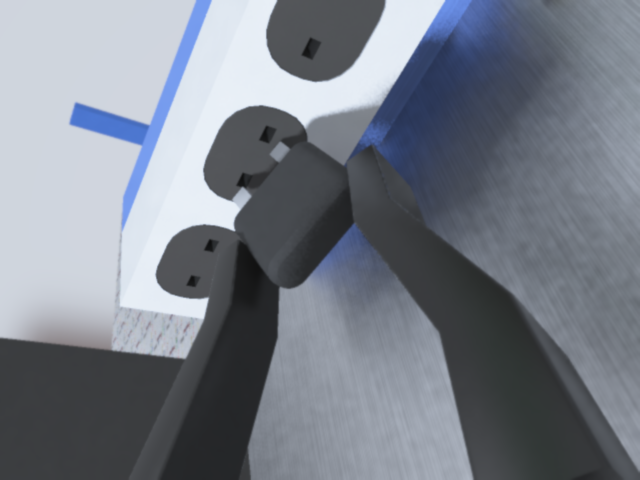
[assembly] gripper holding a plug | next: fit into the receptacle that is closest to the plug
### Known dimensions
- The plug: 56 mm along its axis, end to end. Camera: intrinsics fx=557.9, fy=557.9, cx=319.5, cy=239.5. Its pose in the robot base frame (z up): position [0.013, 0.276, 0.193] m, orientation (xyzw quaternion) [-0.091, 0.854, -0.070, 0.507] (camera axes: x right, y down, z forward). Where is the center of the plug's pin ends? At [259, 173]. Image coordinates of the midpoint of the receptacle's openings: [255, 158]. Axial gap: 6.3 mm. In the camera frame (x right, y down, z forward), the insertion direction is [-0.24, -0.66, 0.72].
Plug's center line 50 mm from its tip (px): [314, 227]
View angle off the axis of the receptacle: 34°
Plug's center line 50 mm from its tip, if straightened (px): [284, 264]
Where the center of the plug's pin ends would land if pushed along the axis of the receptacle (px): [256, 163]
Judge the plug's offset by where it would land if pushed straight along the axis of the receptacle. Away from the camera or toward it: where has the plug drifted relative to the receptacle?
Away from it
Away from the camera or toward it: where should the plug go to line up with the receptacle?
Toward it
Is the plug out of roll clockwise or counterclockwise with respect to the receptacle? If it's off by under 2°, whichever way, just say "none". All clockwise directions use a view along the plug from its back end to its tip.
Clockwise
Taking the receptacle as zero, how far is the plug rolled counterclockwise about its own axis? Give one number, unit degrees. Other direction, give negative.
-22
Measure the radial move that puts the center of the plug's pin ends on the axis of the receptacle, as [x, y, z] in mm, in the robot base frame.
[-1.3, -1.8, 1.4]
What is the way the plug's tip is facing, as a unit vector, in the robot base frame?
[0.94, -0.34, 0.08]
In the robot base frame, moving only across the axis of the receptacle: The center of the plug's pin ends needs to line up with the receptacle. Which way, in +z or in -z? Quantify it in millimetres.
+z, 1.4 mm
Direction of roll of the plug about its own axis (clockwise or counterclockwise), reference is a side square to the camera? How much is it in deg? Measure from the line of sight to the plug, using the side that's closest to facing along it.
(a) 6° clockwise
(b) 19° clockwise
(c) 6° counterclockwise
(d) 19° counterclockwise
c
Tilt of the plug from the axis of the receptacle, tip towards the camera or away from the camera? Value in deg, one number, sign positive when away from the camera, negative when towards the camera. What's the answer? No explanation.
11
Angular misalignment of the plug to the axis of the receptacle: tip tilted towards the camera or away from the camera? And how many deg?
Away, 11°
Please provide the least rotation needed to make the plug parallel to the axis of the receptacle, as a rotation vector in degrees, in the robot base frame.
[3, 3, -17]
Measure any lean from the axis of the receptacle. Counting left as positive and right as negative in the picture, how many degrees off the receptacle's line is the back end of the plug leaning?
-14°
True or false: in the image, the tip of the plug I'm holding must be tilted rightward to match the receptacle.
True
